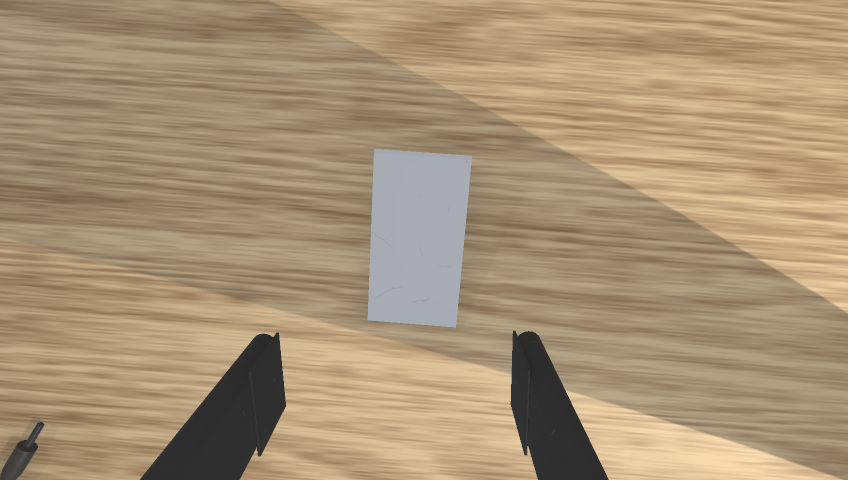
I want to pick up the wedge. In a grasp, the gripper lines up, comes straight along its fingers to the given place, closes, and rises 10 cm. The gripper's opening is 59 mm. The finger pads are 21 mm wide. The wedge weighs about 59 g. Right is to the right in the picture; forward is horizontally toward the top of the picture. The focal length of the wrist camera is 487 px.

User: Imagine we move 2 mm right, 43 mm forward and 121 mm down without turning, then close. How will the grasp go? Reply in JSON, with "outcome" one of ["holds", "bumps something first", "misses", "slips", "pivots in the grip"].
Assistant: {"outcome": "holds"}

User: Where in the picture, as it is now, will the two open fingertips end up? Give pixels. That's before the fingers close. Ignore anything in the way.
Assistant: [361, 224] and [478, 222]

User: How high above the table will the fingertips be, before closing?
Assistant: 15 mm
